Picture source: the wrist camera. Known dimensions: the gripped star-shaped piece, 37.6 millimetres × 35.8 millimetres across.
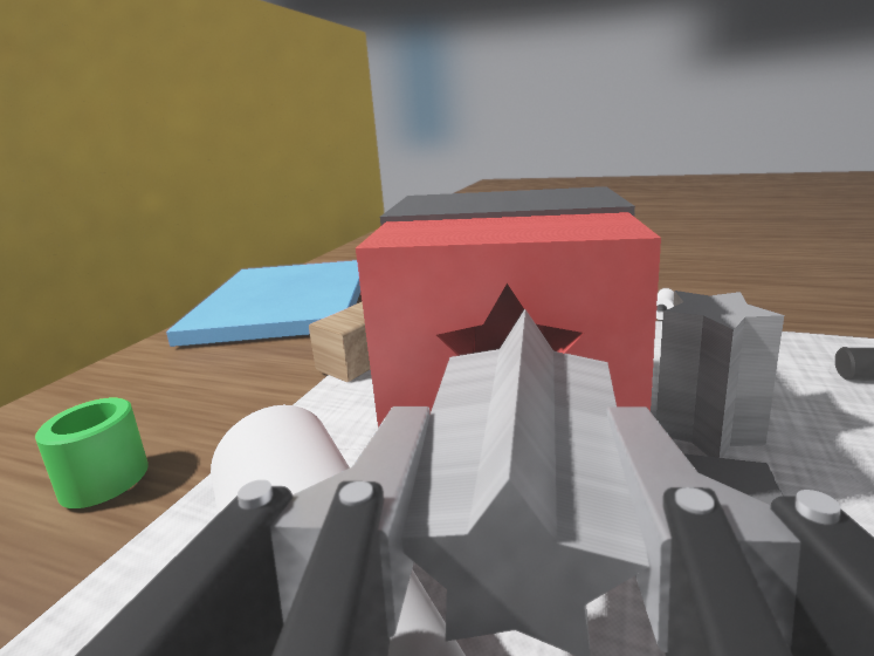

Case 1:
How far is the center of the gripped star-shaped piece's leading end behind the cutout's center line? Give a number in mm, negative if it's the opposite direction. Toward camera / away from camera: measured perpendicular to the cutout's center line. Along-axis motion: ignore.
1

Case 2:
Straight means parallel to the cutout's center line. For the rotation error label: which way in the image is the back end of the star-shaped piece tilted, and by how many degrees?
Left, 5°

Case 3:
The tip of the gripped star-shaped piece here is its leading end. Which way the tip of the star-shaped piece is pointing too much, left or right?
It points too much to the right.

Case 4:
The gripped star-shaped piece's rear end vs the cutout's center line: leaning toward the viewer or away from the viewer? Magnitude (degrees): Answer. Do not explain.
away, 4 degrees

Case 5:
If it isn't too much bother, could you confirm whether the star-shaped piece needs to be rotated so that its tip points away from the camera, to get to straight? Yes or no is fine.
Yes

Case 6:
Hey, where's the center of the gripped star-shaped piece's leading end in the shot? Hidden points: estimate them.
[526, 381]

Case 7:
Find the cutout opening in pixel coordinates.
[509, 355]

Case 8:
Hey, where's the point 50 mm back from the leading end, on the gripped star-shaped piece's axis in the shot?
[513, 576]

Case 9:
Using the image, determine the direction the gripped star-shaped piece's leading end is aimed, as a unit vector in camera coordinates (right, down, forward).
[0.17, -0.36, 0.92]

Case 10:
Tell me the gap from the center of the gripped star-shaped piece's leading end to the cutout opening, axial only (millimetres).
11 mm

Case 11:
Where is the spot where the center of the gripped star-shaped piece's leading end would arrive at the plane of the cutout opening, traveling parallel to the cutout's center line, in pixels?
[525, 359]

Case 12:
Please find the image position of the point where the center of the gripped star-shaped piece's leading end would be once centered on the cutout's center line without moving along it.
[509, 376]

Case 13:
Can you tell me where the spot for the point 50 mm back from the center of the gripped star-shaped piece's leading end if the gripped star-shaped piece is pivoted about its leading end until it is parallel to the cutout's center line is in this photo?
[540, 559]
